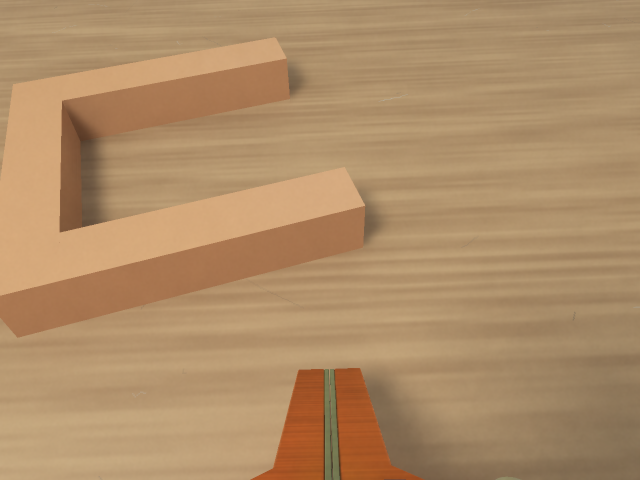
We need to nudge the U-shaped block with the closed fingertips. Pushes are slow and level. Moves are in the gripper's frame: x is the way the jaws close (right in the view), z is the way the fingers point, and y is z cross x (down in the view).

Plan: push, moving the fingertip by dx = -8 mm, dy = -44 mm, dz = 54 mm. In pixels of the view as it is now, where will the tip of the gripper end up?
(297, 182)

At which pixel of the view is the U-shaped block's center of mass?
(140, 164)

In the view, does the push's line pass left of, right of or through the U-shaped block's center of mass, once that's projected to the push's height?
Right of it

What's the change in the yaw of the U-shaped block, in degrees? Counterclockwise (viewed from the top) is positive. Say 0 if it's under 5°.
17

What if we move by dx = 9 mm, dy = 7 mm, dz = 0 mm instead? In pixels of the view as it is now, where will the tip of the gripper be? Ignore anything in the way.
(373, 442)

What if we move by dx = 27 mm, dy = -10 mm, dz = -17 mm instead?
(491, 403)
